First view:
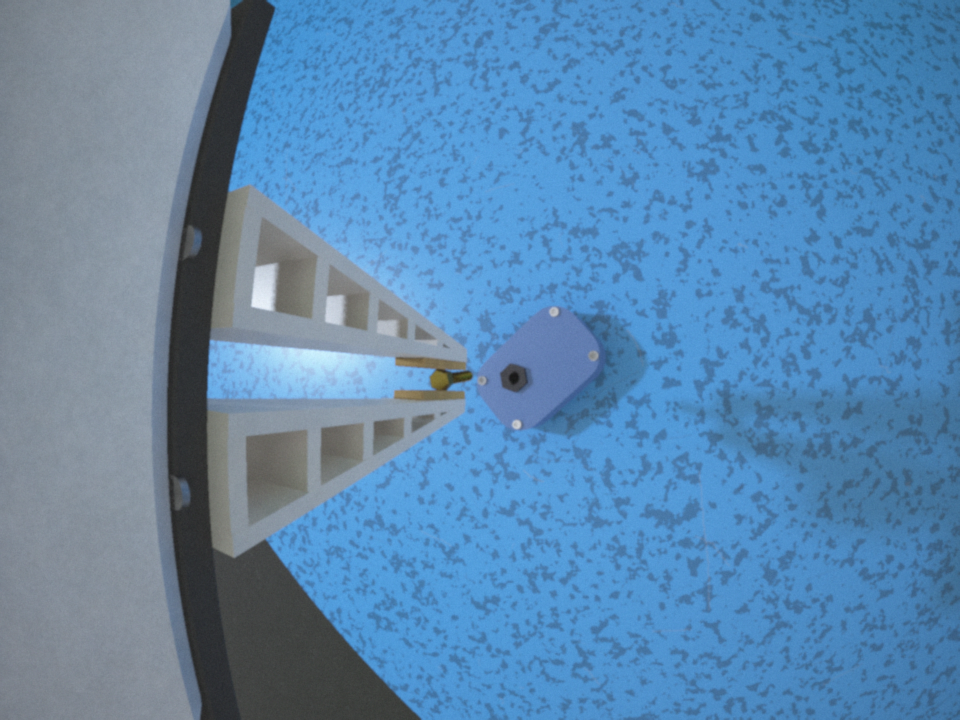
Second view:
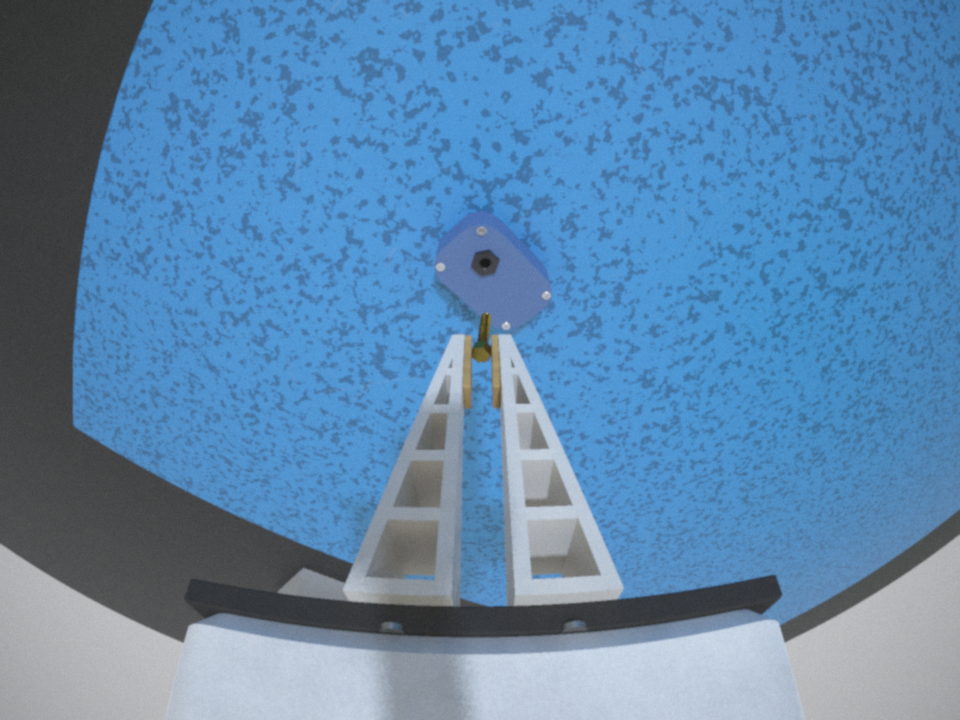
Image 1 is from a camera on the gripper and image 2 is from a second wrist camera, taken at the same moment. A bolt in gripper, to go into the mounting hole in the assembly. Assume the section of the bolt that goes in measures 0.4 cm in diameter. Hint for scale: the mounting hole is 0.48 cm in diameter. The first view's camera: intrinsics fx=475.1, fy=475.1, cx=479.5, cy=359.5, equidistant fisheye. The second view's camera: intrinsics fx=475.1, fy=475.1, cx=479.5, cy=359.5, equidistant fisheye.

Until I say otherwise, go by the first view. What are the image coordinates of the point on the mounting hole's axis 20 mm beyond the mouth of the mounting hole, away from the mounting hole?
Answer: [495, 376]
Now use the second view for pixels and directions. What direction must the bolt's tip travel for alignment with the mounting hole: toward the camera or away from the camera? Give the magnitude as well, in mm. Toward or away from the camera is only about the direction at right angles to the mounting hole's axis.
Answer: away, 1 mm
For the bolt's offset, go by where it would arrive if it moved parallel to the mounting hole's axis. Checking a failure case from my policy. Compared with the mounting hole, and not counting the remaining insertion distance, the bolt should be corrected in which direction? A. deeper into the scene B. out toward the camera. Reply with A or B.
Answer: A
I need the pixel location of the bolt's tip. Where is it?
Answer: [486, 316]
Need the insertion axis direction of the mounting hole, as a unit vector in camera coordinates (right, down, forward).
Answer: [0.00, -0.62, 0.78]
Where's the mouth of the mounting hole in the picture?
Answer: [485, 264]
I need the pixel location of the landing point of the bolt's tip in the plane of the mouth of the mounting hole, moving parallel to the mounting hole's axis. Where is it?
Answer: [484, 262]
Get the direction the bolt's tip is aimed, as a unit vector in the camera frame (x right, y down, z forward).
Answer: [0.09, -0.64, 0.76]
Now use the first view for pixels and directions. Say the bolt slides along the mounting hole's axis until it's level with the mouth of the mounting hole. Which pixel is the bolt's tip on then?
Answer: [511, 378]
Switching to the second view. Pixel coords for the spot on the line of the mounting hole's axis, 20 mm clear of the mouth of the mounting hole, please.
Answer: [485, 286]
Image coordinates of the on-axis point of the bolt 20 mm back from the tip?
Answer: [481, 350]
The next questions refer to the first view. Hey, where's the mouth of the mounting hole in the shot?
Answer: [512, 377]
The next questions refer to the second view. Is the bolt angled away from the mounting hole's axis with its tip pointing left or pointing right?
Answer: right
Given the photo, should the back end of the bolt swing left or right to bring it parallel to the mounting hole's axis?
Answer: right
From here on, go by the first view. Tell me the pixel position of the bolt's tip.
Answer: [468, 375]
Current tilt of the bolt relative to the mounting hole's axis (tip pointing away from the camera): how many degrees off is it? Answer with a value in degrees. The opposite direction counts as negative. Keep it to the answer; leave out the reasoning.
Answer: 2
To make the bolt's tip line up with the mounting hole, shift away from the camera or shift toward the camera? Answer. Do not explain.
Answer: toward
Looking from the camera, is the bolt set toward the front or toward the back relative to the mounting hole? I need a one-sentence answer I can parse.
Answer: It is set toward the back.
